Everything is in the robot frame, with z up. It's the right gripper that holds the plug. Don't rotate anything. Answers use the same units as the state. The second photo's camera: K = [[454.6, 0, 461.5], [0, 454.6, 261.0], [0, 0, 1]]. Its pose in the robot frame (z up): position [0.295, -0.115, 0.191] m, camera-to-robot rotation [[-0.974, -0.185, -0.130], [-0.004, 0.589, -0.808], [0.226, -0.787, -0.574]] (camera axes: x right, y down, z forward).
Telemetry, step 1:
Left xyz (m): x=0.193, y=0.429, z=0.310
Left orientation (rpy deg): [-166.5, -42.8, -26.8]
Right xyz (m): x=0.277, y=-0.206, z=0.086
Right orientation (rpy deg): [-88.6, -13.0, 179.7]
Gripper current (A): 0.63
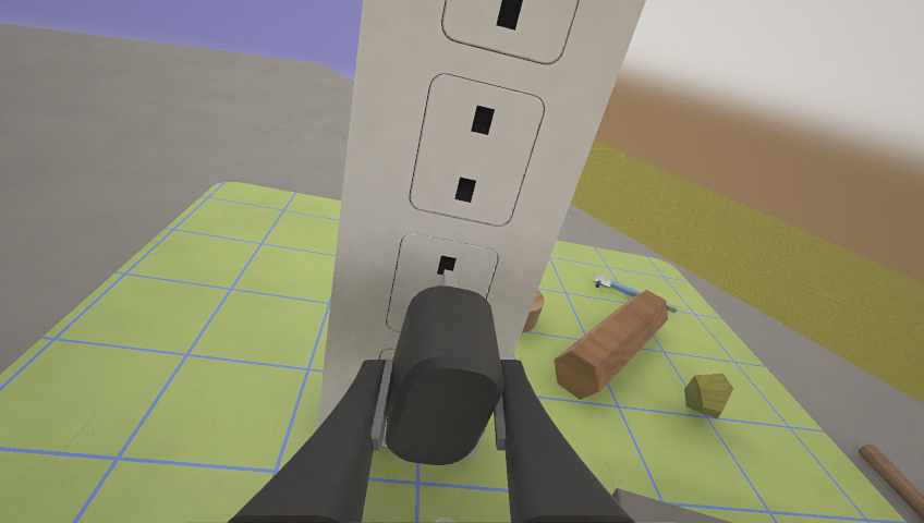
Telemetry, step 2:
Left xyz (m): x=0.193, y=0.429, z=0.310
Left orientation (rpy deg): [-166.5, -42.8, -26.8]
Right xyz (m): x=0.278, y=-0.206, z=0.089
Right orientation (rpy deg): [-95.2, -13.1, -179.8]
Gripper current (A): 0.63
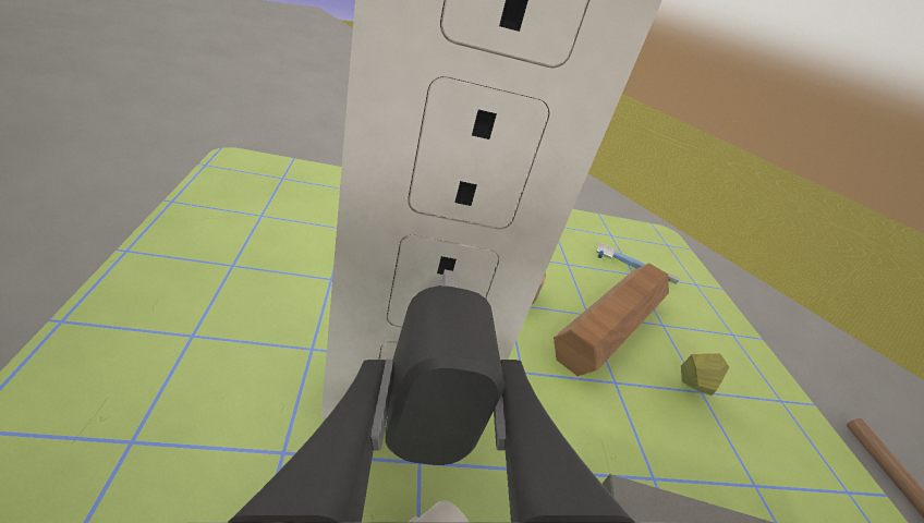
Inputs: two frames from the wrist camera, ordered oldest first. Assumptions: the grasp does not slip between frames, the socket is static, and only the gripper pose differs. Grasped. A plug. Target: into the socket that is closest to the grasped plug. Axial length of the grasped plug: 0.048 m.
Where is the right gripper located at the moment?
x=0.278, y=-0.206, z=0.089
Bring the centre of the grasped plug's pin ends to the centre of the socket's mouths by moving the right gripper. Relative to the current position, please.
x=0.000, y=-0.006, z=0.000
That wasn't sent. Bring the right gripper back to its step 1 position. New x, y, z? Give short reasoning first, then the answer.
Now at x=0.278, y=-0.206, z=0.089
Move by x=-0.001, y=0.000, z=-0.003
x: 0.278 - 0.001 = 0.277
y: -0.206 + 0.000 = -0.206
z: 0.089 - 0.003 = 0.086
Answer: x=0.277, y=-0.206, z=0.086
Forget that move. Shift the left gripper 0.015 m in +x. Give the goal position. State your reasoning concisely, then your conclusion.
Now at x=0.193, y=0.429, z=0.310
Move by x=0.015, y=0.000, z=0.000
x: 0.193 + 0.015 = 0.208
y: 0.429 + 0.000 = 0.429
z: 0.310 + 0.000 = 0.310
Answer: x=0.208, y=0.429, z=0.310
